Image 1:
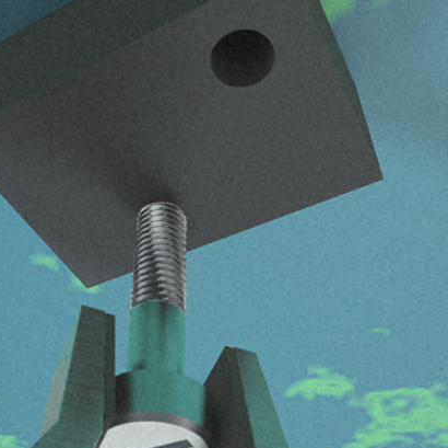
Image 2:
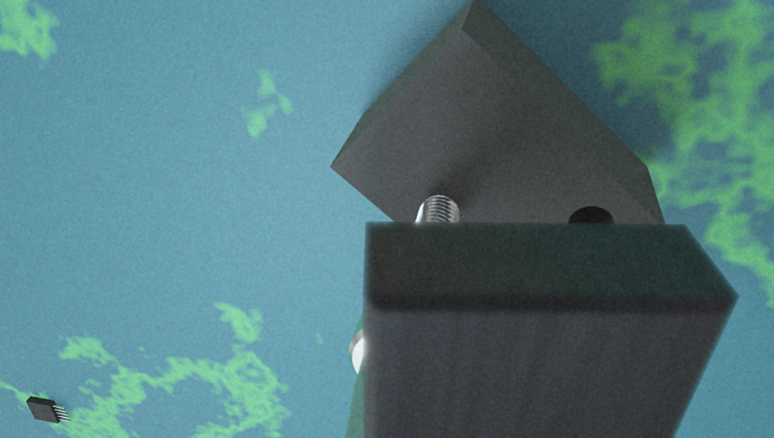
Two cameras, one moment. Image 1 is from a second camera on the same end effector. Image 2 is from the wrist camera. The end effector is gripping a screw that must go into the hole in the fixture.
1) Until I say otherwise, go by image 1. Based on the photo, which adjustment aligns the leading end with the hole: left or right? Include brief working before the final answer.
Leading end at [161, 218], hole at [242, 59]
Gap along the axis ≈ 2.8 mm
Pushed straight in, it lands at [162, 209]
Its miss has a component of 81.1 px left
Scale that way ≈ 5.45 px/mm
Offset = 81.1 / 5.45 = 14.9 mm
Final answer: right
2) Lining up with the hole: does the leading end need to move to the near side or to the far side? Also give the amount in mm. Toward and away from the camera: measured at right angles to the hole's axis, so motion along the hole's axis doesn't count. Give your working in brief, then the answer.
Image 1: leading end at [161, 218], hole at [242, 59]
Image 2: leading end at [440, 211], hole at [590, 225]
Let g be the gap along the axis, d the offset away from image 1's camera, and s the offset to the right in image 1
s ≈ -14.9 mm
In image 1 it looks 28.1 mm out along the axis: 0.5 g + 0.86 d + 0.1 s = 28.1
In image 2 it looks -34.4 mm across the axis (right is positive): -0.99 d + 0.12 s = -34.4
Solving: g = 2.5 mm, d = 32.9 mm
Final answer: 32.9 mm to the near side
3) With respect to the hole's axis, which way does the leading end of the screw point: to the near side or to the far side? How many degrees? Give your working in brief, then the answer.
Leading end at [161, 218]
30 mm back along its center line: [156, 337]
If it were straight, that would be at [156, 337]
The difference has a component of 0.0 px to the far side
At about 3.69 px/mm, that's 0.0 / 3.69 = 0.0 mm
Its rear end leans asin(0.0 / 30) = 0° that way
Final answer: 0°
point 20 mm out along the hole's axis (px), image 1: [249, 129]
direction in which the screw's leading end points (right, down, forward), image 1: [0.07, -0.72, 0.70]
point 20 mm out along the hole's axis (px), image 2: [597, 276]
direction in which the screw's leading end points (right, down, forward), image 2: [0.21, -0.54, 0.81]
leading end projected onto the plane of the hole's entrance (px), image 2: [441, 205]
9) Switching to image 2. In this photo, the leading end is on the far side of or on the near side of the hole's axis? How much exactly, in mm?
3.0 mm to the near side
